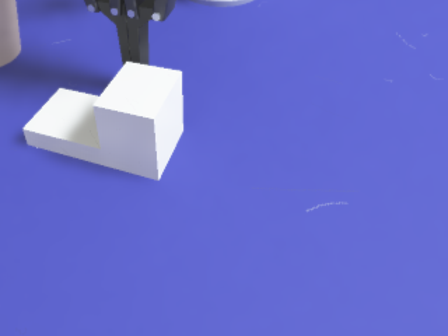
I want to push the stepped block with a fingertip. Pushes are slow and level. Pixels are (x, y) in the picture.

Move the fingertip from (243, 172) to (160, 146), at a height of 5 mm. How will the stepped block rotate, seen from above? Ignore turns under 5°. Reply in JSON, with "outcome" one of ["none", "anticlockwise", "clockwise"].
{"outcome": "none"}
